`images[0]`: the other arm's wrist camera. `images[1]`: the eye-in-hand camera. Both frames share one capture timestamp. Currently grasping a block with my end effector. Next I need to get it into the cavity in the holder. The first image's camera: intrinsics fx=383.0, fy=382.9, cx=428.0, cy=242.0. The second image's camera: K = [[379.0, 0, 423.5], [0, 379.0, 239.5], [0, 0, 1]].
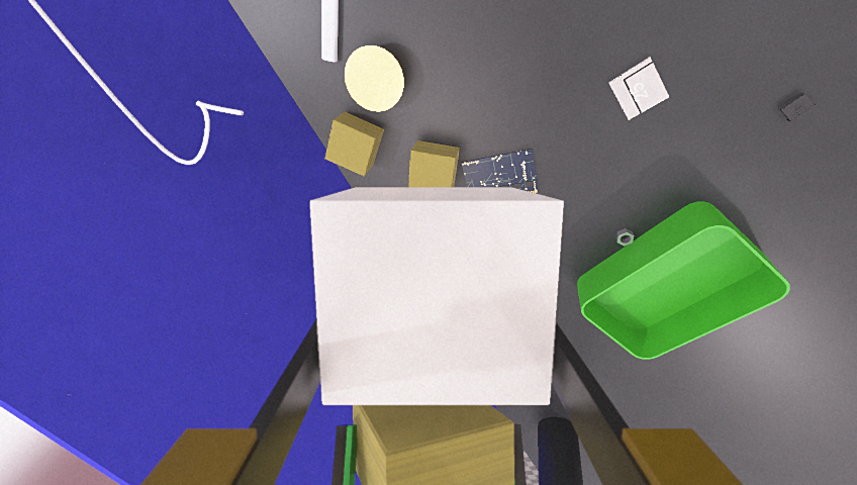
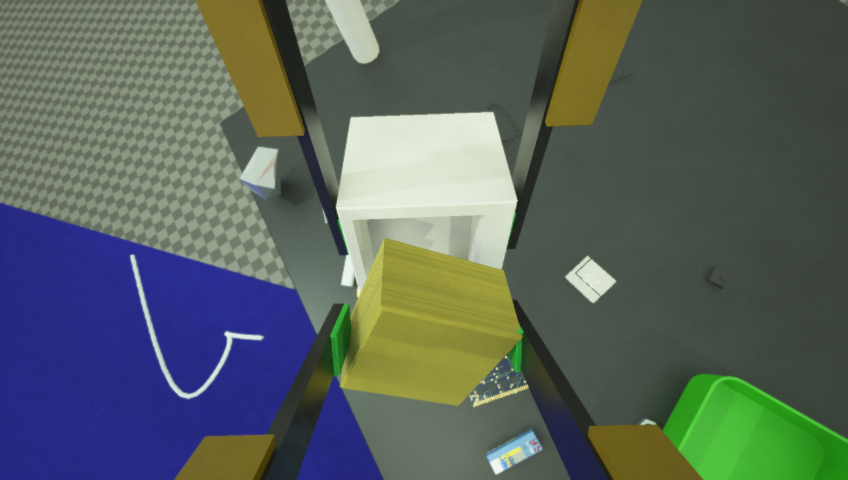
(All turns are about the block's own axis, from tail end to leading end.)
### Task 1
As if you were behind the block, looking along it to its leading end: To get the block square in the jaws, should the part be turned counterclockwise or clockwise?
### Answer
Counterclockwise
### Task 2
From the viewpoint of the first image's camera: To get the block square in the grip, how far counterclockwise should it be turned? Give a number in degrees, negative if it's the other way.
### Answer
-22
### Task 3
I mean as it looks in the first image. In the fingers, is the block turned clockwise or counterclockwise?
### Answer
Counterclockwise
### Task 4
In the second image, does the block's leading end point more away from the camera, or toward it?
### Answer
Away
